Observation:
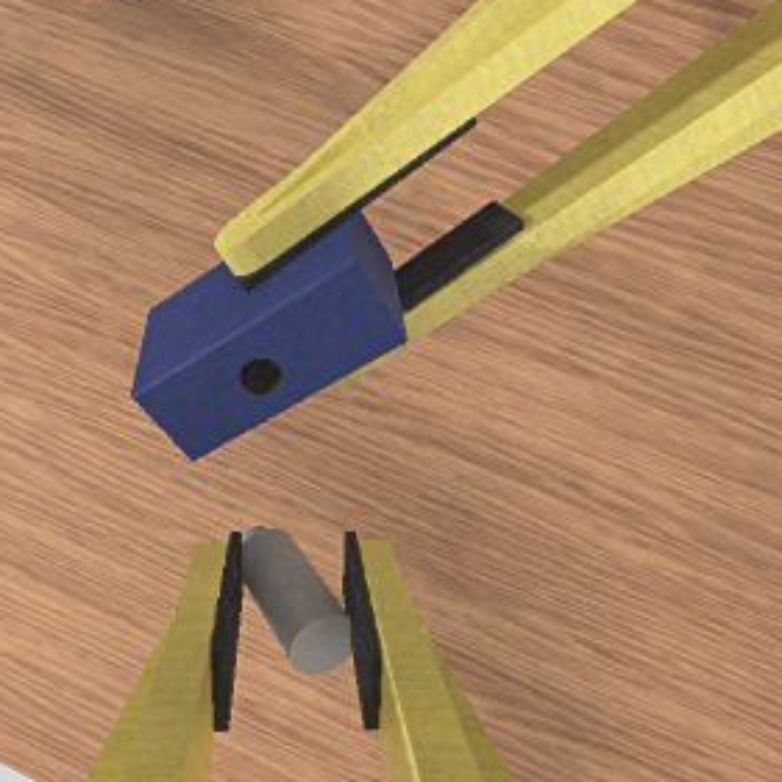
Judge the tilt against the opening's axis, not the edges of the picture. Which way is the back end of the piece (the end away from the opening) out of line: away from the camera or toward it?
Toward it

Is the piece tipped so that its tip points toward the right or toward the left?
Its tip points toward the left.

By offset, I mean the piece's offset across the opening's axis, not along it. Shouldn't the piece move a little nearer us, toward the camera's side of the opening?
Yes
